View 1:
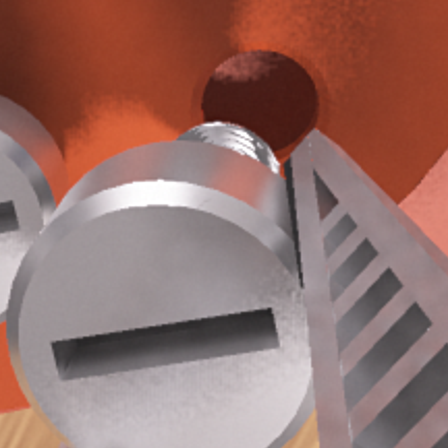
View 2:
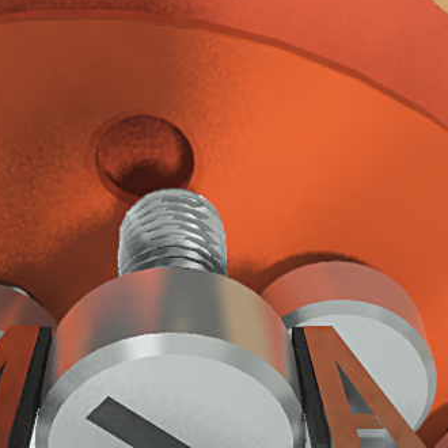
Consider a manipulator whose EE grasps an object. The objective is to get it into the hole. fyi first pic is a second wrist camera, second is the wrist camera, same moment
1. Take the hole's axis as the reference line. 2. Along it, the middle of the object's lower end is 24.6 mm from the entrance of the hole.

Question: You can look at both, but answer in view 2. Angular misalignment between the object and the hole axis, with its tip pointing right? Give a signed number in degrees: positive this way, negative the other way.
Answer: -4.8
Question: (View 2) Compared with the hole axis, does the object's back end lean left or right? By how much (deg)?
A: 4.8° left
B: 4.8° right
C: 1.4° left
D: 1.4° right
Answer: B
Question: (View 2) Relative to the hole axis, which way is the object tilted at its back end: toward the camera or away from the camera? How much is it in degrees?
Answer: 4.6° away
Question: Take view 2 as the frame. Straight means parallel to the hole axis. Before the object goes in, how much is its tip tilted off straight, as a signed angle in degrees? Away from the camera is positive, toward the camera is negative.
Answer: -4.6°
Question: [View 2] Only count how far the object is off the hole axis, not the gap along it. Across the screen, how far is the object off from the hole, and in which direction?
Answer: 8.4 mm to the right
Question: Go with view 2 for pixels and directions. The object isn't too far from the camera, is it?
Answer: Yes, it is.
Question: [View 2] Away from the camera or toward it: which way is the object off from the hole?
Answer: away
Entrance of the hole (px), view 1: (260, 109)
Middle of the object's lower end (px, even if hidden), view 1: (220, 178)
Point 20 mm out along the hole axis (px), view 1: (265, 144)
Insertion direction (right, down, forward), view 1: [-0.04, -0.21, 0.98]
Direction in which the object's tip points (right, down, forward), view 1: [0.08, -0.20, 0.98]
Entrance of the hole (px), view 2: (143, 165)
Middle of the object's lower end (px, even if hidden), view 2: (172, 231)
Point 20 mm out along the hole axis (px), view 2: (133, 205)
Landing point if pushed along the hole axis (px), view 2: (181, 179)
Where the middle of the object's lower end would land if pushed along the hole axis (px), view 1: (219, 133)
